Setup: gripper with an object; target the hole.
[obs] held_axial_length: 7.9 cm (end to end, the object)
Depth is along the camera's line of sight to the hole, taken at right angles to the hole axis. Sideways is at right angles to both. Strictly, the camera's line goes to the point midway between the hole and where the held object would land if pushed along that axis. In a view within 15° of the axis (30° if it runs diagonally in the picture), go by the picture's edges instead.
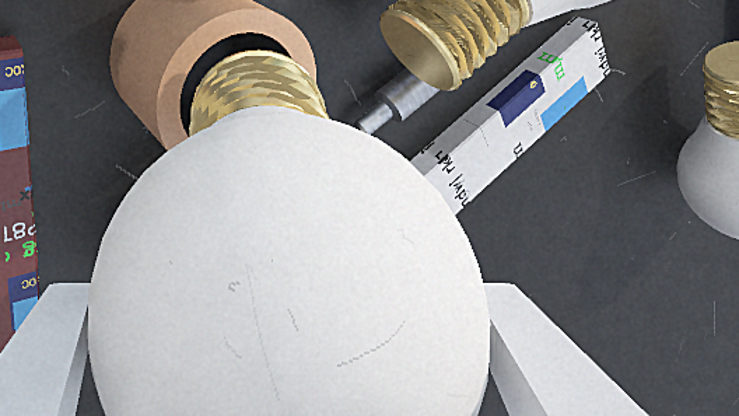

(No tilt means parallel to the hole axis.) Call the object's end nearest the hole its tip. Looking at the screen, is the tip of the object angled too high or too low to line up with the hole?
Too high
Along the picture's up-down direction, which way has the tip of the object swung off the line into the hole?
Upward
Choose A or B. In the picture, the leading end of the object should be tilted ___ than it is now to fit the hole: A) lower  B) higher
A
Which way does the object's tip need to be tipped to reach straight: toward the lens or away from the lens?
Toward the lens, by 18°.
